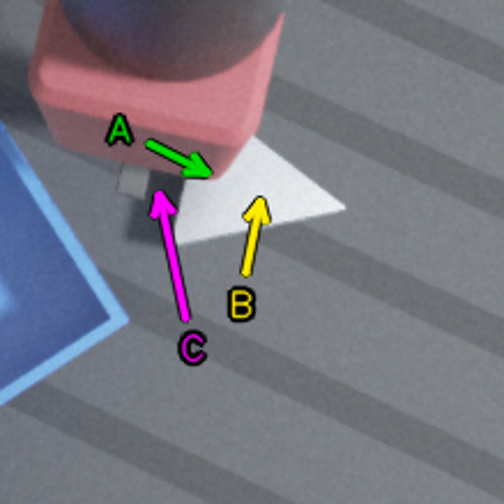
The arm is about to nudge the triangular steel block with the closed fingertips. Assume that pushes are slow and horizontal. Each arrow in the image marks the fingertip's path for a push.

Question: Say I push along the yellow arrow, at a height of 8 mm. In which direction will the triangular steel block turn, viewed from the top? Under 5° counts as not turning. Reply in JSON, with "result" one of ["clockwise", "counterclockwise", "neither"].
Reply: {"result": "counterclockwise"}
